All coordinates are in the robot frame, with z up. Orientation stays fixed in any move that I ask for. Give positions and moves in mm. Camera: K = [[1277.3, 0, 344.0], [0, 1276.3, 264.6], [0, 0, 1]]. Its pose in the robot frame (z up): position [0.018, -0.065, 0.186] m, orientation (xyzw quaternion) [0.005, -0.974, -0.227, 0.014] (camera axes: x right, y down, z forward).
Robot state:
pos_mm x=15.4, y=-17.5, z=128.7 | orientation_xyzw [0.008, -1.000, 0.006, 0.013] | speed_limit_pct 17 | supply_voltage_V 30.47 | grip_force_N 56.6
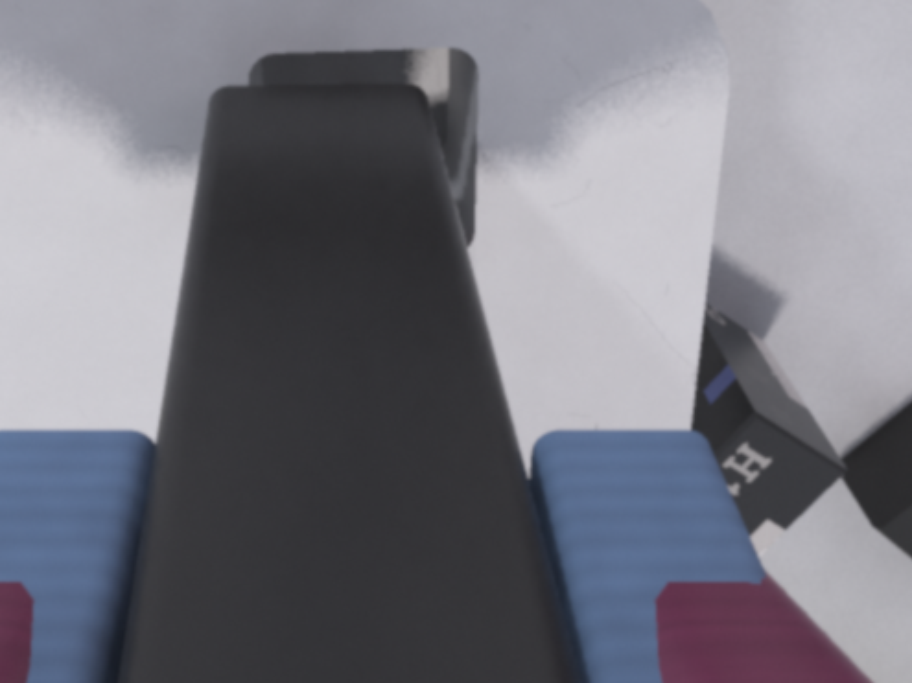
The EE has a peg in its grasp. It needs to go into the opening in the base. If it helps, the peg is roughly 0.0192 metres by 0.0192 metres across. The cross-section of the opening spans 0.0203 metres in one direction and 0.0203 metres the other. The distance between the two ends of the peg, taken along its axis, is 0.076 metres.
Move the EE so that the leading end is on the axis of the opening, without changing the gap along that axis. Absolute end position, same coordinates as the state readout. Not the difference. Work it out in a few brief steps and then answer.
Now at x=15.4, y=-17.5, z=128.7
Move by x=-4.2, y=-1.6, z=0.0
x: 15.4 - 4.2 = 11.2
y: -17.5 - 1.6 = -19.1
z: 128.7 + 0.0 = 128.7
=> x=11.2, y=-19.1, z=128.7
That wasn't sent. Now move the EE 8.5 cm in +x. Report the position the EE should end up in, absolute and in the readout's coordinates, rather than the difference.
x=100.4, y=-17.5, z=128.7
